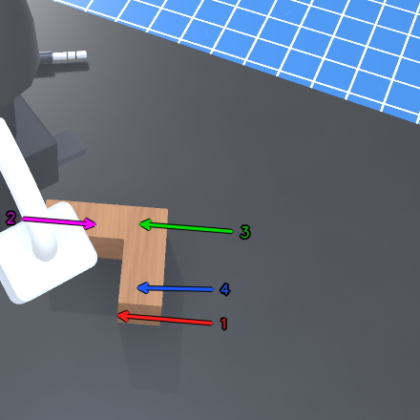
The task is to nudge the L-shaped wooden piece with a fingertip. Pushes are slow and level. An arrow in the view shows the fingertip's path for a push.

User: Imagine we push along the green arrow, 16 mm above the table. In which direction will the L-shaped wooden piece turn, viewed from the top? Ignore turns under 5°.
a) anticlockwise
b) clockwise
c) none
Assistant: a
